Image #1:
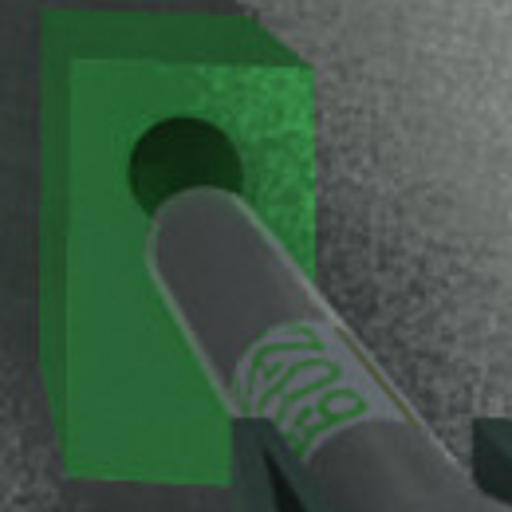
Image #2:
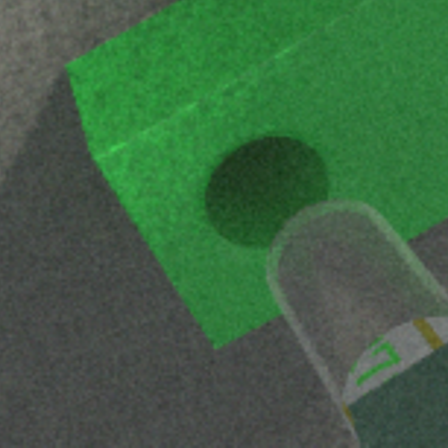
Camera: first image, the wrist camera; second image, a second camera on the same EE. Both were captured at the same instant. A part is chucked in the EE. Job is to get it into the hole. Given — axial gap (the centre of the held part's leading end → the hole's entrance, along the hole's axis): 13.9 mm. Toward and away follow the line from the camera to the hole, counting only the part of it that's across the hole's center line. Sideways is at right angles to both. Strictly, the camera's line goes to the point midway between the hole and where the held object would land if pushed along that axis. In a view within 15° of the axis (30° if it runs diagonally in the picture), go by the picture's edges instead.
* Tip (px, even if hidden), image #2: (328, 256)
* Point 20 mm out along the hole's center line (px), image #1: (231, 243)
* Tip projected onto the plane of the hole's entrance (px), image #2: (297, 199)
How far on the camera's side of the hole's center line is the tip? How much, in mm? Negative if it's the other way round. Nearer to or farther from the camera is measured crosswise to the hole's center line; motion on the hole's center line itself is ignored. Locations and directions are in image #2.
-2
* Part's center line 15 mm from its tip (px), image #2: (369, 315)
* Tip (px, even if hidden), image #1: (201, 243)
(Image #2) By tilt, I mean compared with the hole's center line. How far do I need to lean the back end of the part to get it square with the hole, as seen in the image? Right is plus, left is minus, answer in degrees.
-3°
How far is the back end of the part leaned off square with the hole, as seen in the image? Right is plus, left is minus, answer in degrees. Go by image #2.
3°
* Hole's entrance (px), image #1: (188, 178)
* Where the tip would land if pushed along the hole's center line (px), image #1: (174, 198)
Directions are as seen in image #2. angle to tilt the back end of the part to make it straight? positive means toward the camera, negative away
-4°
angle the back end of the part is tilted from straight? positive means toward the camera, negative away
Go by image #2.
+4°
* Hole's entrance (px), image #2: (270, 199)
